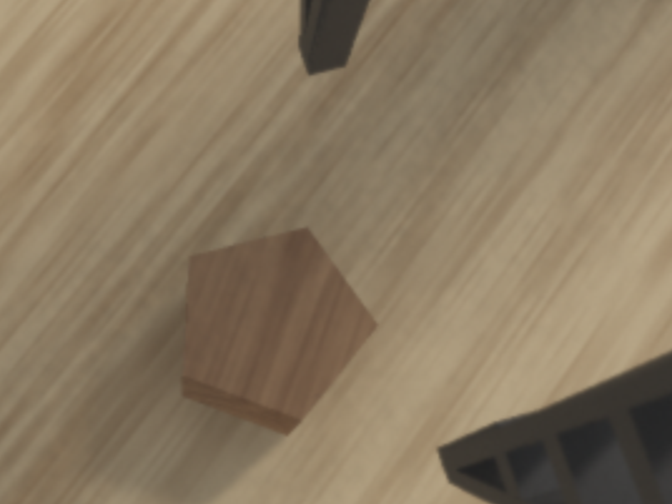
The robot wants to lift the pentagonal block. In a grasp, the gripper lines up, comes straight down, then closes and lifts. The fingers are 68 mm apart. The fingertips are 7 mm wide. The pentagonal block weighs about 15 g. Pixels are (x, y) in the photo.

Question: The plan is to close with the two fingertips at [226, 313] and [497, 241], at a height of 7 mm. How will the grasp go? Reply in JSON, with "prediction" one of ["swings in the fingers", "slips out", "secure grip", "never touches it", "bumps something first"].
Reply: {"prediction": "bumps something first"}
